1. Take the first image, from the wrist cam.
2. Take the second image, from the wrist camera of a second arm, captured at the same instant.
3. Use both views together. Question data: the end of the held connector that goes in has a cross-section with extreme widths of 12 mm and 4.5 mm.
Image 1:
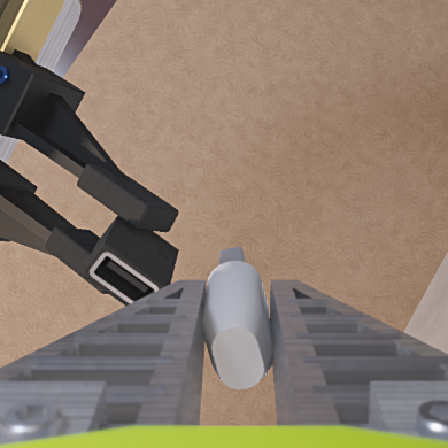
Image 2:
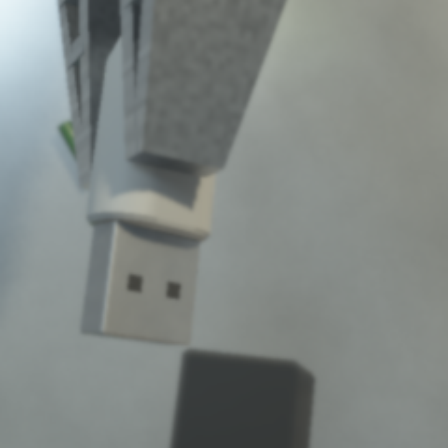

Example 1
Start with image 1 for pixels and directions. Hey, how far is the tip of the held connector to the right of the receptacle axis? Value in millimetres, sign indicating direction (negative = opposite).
22.2

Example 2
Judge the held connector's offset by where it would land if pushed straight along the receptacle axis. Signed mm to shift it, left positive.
22.2 mm

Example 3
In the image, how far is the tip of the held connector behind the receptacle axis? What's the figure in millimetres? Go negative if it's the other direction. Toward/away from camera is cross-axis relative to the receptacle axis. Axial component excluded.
-7.1

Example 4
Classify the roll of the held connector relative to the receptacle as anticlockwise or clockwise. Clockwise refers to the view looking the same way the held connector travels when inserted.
clockwise

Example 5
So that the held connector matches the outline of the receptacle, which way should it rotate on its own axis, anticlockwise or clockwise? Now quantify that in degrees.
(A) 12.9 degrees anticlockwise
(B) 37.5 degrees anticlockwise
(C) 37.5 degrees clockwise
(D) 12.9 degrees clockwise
B

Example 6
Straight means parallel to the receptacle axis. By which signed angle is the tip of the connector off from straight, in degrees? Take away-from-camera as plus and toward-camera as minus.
+2.2°

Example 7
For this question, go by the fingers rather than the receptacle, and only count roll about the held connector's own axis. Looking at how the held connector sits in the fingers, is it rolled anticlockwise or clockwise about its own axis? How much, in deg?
14.6 degrees anticlockwise
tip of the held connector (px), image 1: (238, 275)
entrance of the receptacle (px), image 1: (124, 281)
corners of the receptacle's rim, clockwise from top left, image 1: (106, 255), (155, 290), (141, 307), (92, 272)
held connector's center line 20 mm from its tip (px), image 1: (238, 314)
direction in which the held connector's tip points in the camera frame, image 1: [0.00, -0.21, 0.98]
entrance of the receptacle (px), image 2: (256, 361)
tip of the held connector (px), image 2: (136, 340)
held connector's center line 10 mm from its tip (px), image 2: (146, 249)
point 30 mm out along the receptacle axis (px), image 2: (291, 37)
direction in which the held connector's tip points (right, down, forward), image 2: [-0.09, 0.96, -0.27]
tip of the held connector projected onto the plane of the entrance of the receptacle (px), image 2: (134, 355)
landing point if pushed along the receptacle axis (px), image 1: (238, 272)

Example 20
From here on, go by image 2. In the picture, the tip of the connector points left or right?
right

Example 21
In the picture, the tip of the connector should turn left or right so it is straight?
left
